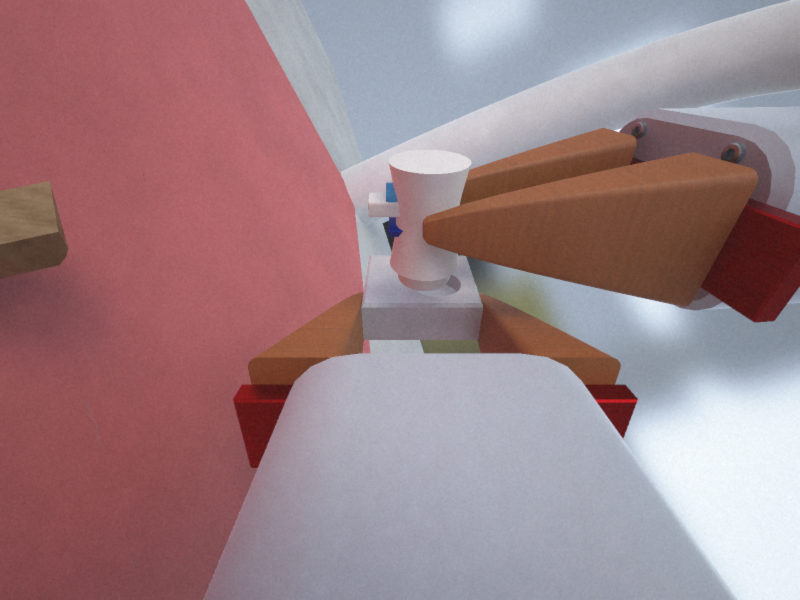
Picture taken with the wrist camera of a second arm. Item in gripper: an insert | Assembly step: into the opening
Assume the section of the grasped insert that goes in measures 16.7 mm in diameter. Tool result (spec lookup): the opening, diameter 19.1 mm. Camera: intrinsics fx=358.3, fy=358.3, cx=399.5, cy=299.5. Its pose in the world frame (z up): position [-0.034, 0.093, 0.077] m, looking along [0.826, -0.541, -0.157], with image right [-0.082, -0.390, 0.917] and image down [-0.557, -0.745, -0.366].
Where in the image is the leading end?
(423, 277)
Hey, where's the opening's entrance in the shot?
(435, 283)
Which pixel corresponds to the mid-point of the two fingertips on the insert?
(417, 215)
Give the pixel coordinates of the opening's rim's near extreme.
(435, 296)
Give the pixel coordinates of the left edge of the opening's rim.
(411, 281)
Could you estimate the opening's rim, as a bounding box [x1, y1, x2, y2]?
[411, 271, 460, 296]
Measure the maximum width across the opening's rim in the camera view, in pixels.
50
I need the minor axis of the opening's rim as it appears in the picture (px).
26
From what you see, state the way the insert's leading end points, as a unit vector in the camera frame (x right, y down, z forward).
[-0.01, 0.80, 0.60]
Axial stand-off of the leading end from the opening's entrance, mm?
12 mm
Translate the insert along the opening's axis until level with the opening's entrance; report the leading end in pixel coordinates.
(422, 308)
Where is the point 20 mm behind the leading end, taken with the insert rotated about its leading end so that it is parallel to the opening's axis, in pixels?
(425, 218)
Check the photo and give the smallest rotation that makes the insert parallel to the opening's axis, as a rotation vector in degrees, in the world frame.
[0, 1, -3]
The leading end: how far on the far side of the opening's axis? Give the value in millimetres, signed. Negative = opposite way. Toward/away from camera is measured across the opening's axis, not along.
-17
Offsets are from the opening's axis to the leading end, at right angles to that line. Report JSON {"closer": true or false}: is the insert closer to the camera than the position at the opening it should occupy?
{"closer": true}
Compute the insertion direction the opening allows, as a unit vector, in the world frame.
[0.00, -0.92, -0.39]
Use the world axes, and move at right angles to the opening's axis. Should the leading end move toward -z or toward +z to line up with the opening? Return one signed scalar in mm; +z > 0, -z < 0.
7
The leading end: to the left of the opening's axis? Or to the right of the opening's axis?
Left
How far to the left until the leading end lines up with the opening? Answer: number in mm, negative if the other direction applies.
-4
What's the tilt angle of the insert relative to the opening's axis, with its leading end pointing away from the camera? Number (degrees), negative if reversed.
3
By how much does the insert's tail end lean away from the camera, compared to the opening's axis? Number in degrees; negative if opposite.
-3
